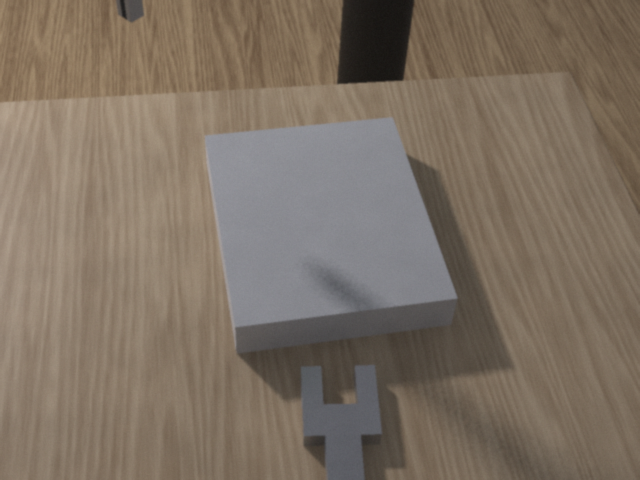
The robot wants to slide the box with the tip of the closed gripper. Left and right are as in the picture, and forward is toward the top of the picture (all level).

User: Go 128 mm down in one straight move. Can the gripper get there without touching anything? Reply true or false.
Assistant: true
